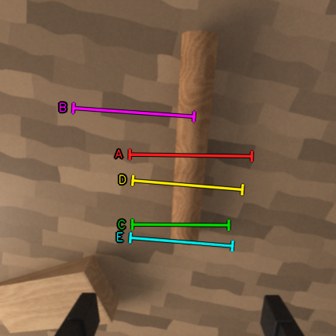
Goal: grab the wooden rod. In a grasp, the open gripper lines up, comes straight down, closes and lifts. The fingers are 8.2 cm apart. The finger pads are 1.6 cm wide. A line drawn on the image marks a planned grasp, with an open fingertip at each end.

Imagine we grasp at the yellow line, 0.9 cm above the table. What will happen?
It's held firmly, and lifts cleanly.
